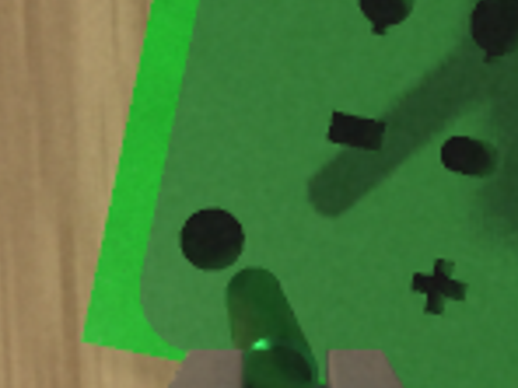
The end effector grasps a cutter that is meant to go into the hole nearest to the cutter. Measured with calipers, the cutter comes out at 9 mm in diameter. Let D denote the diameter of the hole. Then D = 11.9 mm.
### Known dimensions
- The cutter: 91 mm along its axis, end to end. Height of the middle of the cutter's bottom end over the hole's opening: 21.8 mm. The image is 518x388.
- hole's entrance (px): (212, 239)
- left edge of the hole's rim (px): (179, 240)
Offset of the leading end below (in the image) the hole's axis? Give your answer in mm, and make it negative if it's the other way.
5
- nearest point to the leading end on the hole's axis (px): (207, 262)
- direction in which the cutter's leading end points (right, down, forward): [-0.11, -0.07, 0.99]
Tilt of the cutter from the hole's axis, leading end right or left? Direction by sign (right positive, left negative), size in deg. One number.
-3
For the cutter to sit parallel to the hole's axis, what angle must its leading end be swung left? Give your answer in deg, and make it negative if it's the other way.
-3
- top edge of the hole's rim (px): (212, 207)
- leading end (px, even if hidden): (253, 293)
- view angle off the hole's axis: 10 degrees
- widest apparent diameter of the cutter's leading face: 46 px
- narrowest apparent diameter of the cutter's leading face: 44 px
